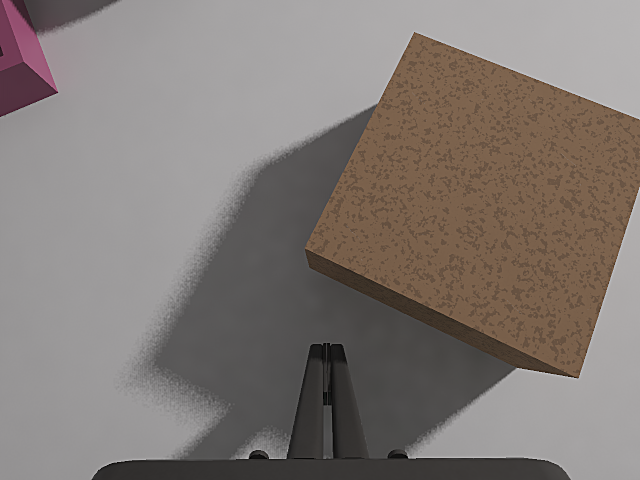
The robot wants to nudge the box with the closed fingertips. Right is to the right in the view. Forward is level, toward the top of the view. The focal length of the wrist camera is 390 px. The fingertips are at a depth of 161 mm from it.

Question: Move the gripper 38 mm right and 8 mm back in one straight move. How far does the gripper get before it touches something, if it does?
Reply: All the way

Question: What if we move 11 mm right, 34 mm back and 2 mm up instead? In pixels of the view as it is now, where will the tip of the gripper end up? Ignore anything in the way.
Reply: [355, 441]
